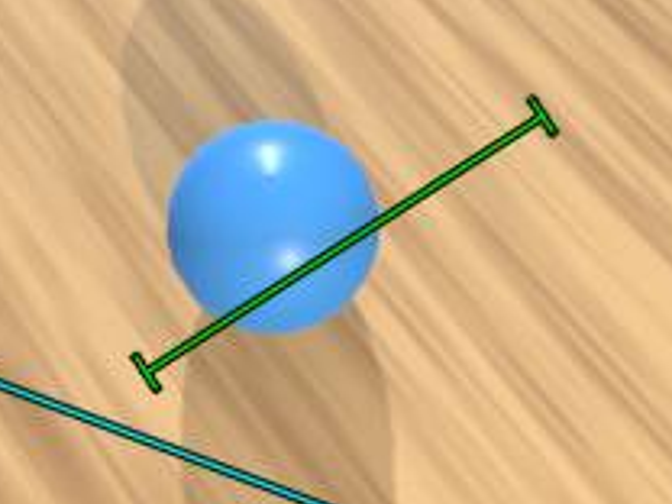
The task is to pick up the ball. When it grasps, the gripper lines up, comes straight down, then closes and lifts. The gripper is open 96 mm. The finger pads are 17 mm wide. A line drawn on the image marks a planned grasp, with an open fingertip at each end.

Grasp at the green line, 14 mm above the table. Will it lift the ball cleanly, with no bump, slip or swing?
Yes
